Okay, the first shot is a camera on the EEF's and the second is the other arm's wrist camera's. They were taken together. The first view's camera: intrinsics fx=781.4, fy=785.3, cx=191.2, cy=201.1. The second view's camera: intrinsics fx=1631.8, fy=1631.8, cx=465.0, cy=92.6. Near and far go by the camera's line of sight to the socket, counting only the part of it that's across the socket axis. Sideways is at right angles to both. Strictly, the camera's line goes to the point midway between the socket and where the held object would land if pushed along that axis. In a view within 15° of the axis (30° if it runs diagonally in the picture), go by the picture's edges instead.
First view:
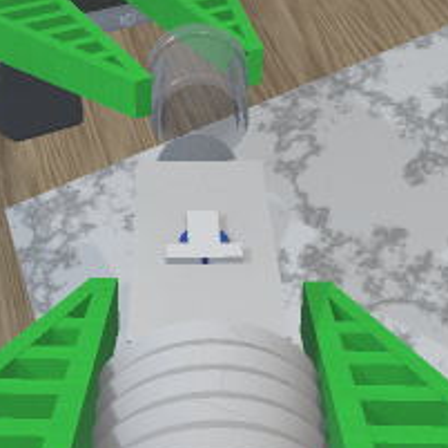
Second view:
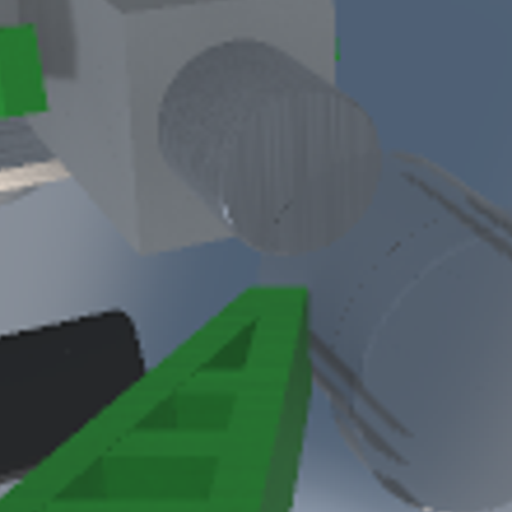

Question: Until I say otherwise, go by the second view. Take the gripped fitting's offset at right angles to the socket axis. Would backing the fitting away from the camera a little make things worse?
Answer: No
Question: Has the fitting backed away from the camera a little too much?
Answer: No
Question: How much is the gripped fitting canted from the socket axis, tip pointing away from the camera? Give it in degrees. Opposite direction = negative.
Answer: 0.0
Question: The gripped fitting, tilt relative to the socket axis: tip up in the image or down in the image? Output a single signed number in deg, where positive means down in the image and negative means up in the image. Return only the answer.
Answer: 0.0
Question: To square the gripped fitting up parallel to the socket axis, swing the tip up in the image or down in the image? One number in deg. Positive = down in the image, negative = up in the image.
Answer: 0.0
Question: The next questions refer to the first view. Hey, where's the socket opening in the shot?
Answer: (200, 119)
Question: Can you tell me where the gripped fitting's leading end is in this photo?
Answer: (196, 167)
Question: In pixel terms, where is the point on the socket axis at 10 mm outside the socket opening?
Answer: (201, 143)
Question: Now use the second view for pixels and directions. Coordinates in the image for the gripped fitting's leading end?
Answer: (303, 174)
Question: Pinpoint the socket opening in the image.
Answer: (368, 262)
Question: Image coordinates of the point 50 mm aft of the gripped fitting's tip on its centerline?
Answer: (140, 39)
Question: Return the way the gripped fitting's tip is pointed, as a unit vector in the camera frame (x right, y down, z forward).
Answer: [0.48, 0.29, -0.83]
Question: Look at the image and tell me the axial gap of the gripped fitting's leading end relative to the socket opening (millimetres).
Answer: 12.0 mm
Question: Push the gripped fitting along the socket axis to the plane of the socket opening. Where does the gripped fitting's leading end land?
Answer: (356, 218)
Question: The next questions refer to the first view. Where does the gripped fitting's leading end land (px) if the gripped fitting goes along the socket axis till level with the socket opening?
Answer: (195, 137)
